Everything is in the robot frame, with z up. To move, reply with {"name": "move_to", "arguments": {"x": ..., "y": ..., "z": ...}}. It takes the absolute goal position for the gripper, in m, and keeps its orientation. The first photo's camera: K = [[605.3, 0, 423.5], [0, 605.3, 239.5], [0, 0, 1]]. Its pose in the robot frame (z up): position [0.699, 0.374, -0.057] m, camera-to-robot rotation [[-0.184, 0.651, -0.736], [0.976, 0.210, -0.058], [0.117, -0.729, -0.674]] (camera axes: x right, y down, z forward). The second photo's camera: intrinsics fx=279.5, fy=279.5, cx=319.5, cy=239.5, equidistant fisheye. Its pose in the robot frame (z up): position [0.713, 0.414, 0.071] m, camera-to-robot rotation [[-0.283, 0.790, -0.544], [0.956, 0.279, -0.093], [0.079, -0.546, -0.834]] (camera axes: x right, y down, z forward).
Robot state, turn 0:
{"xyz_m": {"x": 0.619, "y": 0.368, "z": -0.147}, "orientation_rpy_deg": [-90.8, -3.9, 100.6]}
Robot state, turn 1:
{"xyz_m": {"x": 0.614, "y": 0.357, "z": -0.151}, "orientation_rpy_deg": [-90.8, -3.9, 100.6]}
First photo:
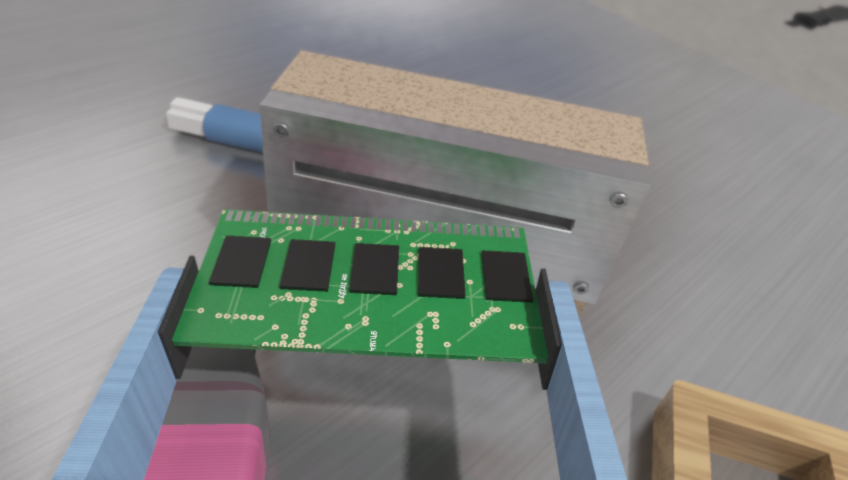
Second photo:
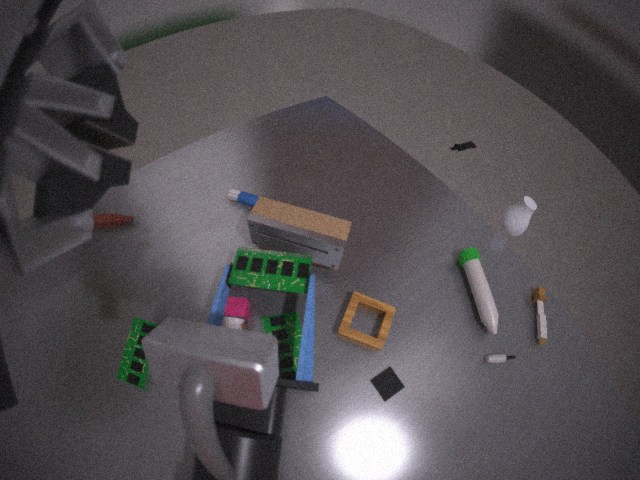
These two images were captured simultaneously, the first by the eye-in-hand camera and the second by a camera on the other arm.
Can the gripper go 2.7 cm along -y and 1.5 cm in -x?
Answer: {"name": "move_to", "arguments": {"x": 0.599, "y": 0.330, "z": -0.151}}
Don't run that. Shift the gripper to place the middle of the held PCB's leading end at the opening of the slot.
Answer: {"name": "move_to", "arguments": {"x": 0.599, "y": 0.368, "z": -0.153}}
